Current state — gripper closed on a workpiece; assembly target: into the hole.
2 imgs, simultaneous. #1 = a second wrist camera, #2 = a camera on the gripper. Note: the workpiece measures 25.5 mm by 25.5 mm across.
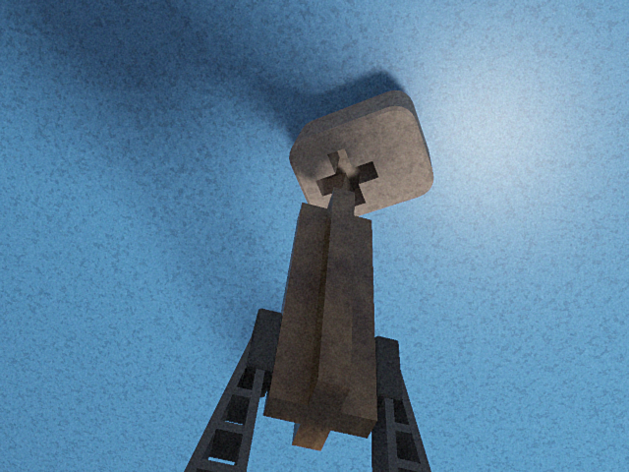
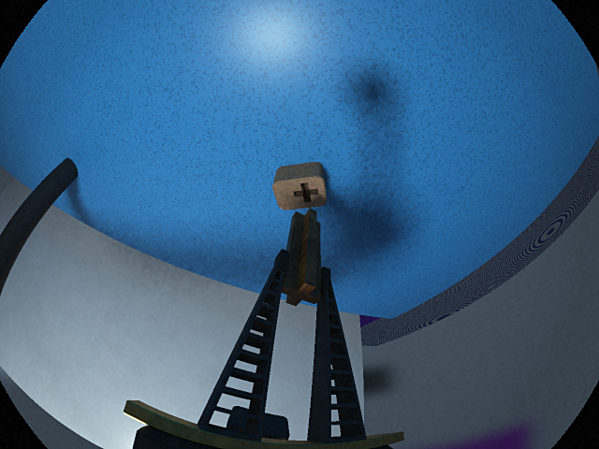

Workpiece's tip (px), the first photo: (334, 219)
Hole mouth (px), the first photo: (346, 179)
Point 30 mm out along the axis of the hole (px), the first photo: (340, 207)
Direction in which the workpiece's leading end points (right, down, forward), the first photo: [0.07, -0.58, 0.81]
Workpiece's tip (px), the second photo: (306, 219)
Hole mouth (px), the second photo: (306, 192)
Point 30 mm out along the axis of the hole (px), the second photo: (305, 212)
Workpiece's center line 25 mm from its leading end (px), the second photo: (304, 237)
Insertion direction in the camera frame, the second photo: [0.05, -0.71, 0.70]
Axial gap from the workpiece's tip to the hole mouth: 40.6 mm
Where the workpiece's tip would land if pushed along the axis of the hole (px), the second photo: (307, 193)
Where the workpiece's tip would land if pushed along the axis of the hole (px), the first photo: (343, 179)
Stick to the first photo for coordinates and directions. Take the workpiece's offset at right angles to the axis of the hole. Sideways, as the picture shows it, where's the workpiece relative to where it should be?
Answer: Too far left
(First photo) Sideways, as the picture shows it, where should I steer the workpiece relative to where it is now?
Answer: Further right
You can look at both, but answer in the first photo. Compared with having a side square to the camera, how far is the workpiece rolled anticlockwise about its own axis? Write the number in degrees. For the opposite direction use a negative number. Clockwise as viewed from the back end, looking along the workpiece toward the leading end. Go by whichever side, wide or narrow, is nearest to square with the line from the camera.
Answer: -12
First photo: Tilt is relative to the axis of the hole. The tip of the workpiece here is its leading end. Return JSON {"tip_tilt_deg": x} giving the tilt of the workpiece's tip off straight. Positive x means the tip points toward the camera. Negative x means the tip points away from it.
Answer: {"tip_tilt_deg": 9}
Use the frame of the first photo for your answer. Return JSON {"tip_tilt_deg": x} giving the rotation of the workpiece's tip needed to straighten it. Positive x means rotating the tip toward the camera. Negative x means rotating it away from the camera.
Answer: {"tip_tilt_deg": -9}
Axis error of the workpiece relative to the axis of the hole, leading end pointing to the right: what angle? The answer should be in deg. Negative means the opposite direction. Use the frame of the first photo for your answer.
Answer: -5
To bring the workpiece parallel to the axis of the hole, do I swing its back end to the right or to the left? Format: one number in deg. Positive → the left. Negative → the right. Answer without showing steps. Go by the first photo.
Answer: 5
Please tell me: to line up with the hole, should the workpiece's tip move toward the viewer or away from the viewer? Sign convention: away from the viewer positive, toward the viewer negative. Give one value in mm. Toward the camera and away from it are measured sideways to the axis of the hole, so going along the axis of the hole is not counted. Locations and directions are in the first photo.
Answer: -0.4
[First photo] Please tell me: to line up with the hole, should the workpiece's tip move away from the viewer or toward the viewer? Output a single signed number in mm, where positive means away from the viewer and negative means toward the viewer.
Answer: -0.4
